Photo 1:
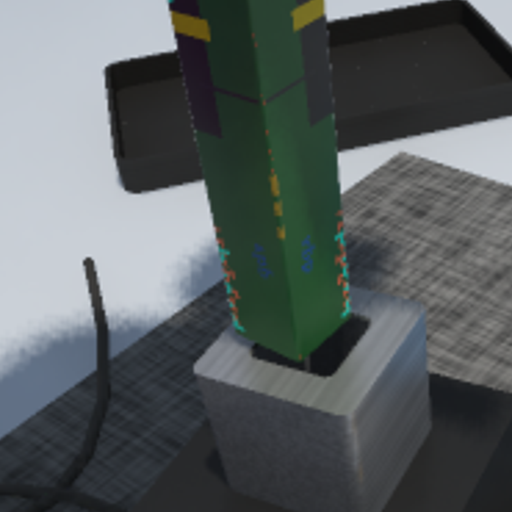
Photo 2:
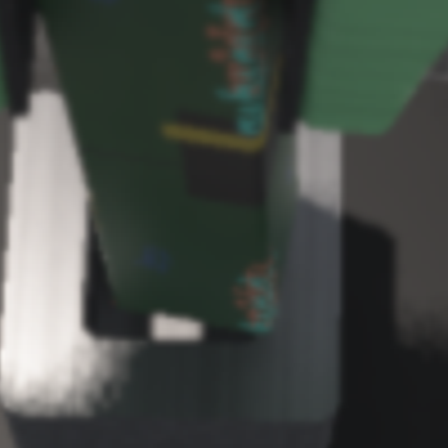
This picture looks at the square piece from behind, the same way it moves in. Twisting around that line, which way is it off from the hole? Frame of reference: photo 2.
Clockwise.
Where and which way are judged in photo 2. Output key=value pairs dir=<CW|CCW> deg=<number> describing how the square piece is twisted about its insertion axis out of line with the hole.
dir=CW deg=9
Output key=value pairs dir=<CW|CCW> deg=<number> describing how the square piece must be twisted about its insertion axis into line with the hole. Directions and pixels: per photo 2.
dir=CCW deg=9
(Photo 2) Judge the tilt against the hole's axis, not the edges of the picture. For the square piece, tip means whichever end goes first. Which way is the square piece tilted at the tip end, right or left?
Right
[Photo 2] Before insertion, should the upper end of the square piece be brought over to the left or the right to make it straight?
right
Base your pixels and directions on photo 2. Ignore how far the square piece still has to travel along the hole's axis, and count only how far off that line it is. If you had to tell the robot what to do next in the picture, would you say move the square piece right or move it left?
I'd say move it left.
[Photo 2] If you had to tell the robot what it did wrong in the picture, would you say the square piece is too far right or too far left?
I'd say it's too far right.
